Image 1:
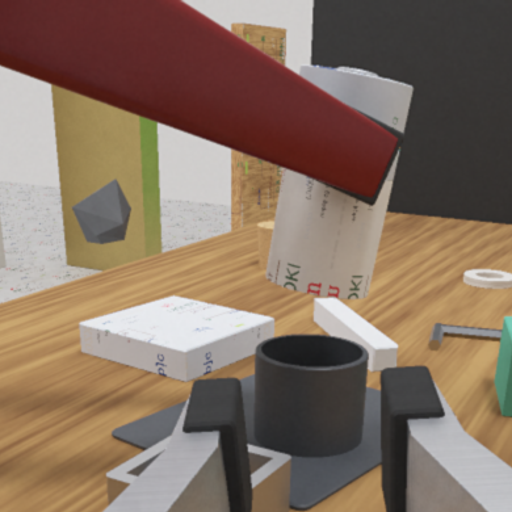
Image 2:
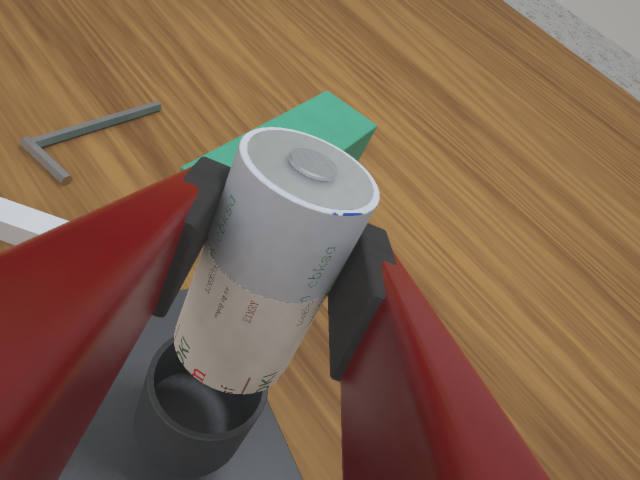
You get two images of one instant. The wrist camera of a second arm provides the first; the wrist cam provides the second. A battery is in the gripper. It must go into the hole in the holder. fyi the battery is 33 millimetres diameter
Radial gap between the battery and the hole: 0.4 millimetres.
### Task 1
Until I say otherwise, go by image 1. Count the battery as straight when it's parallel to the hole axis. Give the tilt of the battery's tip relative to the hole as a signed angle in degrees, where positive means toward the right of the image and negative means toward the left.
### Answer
-8°
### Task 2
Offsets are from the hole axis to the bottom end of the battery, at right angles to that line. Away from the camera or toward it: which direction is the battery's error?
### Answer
Toward the camera.
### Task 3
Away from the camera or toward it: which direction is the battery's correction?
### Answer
Away from the camera.
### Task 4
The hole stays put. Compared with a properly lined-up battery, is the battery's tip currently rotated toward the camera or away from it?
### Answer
The tip is rotated 3° toward the camera.
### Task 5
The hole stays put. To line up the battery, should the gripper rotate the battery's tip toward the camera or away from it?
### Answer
Rotate the tip 3° away from the camera.
